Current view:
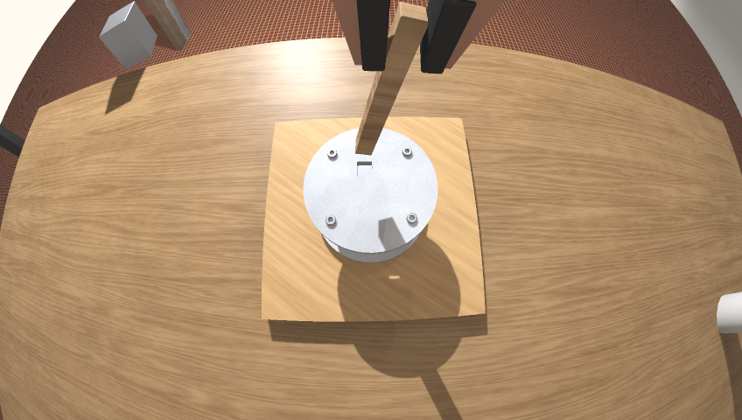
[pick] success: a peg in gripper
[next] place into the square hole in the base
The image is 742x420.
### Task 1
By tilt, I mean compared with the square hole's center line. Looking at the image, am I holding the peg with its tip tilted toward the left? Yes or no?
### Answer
Yes
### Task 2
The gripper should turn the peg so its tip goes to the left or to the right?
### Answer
So the tip goes to the right.
